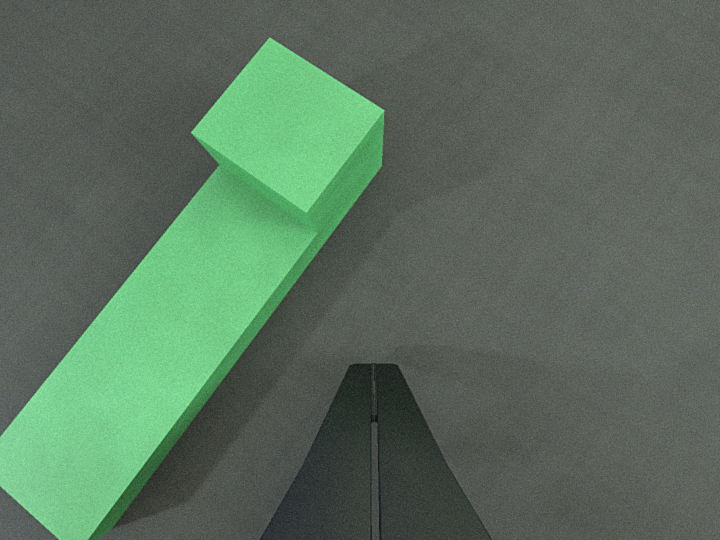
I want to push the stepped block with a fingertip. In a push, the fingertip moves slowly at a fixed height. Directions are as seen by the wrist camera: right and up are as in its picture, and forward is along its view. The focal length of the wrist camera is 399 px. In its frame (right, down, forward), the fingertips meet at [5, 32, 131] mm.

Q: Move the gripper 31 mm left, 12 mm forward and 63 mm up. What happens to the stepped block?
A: It slides, and turns counterclockwise by about 20° (seen from above).

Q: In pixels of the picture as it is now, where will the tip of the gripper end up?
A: [285, 181]

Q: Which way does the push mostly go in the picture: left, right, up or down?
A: up

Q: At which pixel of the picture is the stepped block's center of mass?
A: [222, 263]

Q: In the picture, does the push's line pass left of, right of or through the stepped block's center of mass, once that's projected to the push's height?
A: Right of it
